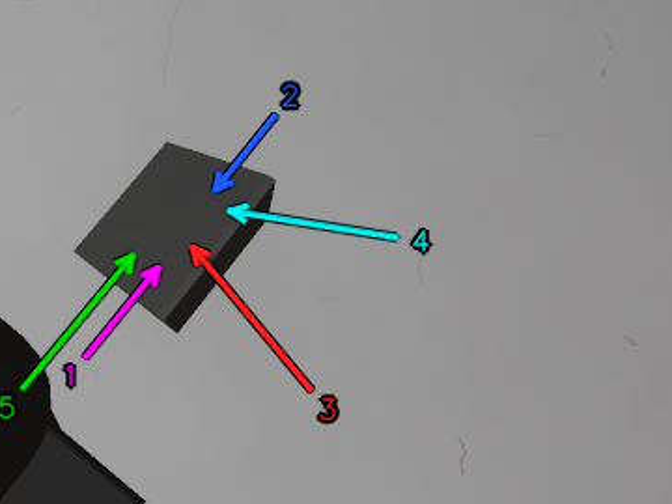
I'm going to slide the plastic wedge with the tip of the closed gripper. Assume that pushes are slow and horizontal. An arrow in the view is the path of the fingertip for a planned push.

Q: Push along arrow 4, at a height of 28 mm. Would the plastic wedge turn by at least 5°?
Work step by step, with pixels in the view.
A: The push goes from (395, 237) to (230, 211).
In the view, it goes mostly left.
The center of mass is at (183, 237). Projected to the push's height, it's at (179, 225).
The push's line passes above the center of mass.
Pushing left, above the center of mass, turns it counterclockwise.
Answer: Yes.
